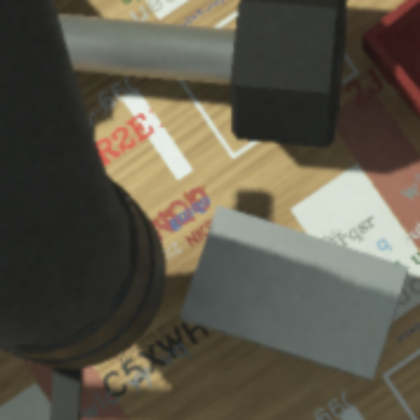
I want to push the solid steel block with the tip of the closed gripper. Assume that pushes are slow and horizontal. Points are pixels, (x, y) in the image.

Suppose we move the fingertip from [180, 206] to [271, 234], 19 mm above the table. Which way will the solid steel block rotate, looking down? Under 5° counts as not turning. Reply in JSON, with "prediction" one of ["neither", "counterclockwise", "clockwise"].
{"prediction": "clockwise"}
